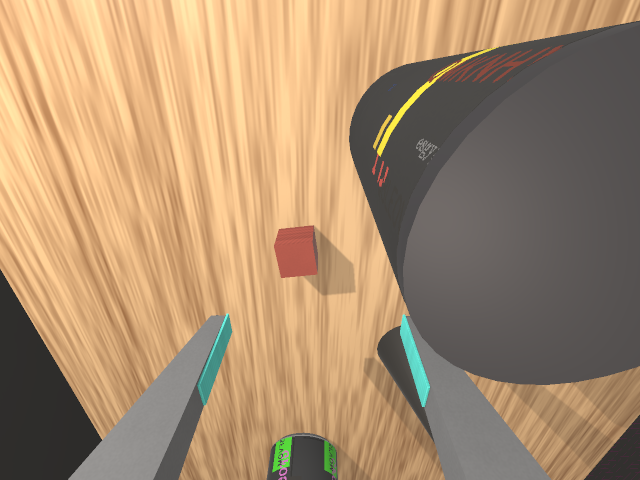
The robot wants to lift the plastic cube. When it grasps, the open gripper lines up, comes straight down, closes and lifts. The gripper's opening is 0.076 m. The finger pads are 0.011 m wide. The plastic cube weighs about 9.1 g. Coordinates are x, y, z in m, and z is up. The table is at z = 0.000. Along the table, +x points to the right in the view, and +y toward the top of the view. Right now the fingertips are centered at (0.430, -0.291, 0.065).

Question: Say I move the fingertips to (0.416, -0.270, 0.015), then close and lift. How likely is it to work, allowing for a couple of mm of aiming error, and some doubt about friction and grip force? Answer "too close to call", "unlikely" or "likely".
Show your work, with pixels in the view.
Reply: Open fingertips: (226, 231) and (361, 231)
Their height above the table: 0.015 m
Way in: clear.
The fingers overlap it by 0.006 m from their tips.
They meet a corner or a slope.
That's too steep for friction to hold.
Answer: unlikely

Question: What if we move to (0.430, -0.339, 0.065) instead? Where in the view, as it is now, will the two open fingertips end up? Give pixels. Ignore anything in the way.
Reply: (243, 391) and (389, 392)

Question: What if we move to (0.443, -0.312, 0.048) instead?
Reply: (269, 329) and (412, 329)

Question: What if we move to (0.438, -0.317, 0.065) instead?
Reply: (254, 363) and (410, 364)
